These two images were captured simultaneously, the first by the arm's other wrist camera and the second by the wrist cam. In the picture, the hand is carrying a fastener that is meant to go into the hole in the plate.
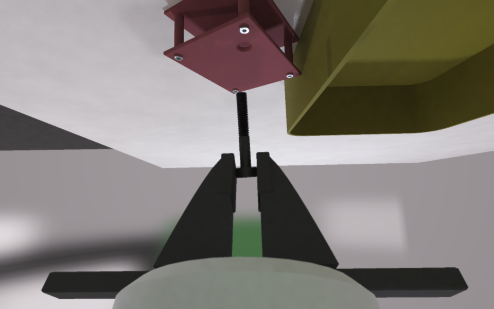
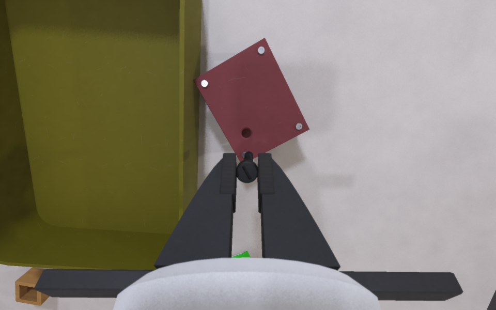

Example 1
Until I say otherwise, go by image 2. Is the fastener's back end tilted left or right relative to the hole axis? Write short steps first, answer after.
Leading end at (248, 155)
30 mm back along its center line: (247, 168)
If it were straight, that would be at (249, 172)
The difference has a component of 1.9 px left
At about 2.22 px/mm, that's 1.9 / 2.22 = 0.9 mm
Its back end leans asin(0.9 / 30) = 2° that way, so its leading end points right
=> Left
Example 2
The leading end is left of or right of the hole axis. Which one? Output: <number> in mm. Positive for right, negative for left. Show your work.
Leading end at (248, 155), hole at (246, 133)
Gap along the axis ≈ 27.3 mm
Pushed straight in, it lands at (248, 145)
Its miss has a component of 2.5 px right
Scale that way ≈ 1.49 px/mm
Offset = 2.5 / 1.49 = 1.7 mm
=> +1.7
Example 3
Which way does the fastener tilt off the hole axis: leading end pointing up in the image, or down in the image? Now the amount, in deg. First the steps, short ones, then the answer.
Leading end at (248, 155)
30 mm back along its center line: (247, 168)
If it were straight, that would be at (249, 172)
The difference has a component of 3.9 px up in the image
At about 2.11 px/mm, that's 3.9 / 2.11 = 1.8 mm
Its back end leans asin(1.8 / 30) = 3° that way, so its leading end points down in the image
=> Down, 3°
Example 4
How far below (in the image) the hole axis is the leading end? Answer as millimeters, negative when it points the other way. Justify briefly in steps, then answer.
Leading end at (248, 155), hole at (246, 133)
Gap along the axis ≈ 27.3 mm
Pushed straight in, it lands at (248, 145)
Its miss has a component of 11.5 px down in the image
Scale that way ≈ 1.47 px/mm
Offset = 11.5 / 1.47 = 7.8 mm
=> +7.8
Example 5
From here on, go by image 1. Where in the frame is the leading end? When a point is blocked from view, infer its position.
(241, 93)
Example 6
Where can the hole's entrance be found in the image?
(244, 47)
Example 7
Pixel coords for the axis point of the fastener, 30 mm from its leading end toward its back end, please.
(245, 160)
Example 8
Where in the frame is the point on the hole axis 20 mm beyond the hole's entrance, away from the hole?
(245, 85)
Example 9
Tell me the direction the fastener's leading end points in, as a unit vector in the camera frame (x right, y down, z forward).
[-0.06, -0.99, 0.09]
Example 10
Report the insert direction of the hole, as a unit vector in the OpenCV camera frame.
[-0.03, -0.99, 0.15]
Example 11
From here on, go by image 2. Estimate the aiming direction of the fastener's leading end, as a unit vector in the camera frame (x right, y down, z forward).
[0.04, -0.19, 0.98]
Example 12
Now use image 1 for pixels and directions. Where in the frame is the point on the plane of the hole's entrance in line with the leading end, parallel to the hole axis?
(239, 37)
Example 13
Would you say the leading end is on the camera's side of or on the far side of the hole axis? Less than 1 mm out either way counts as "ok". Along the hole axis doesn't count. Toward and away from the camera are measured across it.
Camera's side
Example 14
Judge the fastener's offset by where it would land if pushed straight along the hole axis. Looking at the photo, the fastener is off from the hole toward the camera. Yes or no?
Yes
